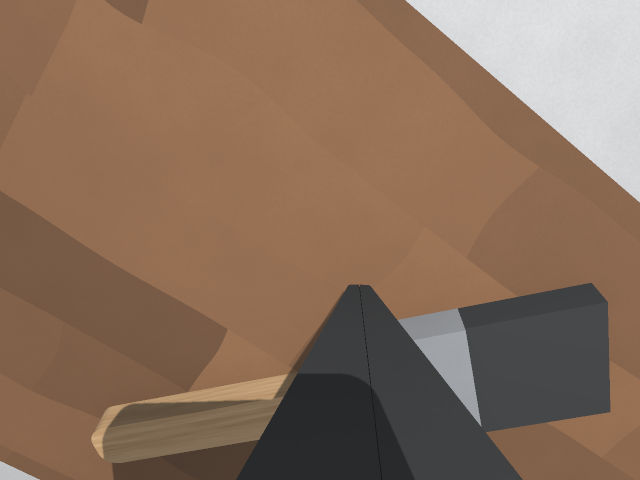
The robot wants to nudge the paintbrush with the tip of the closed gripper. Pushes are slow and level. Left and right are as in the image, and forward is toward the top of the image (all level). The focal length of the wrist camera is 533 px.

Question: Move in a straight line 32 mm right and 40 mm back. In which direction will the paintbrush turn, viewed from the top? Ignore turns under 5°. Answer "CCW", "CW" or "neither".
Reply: CW
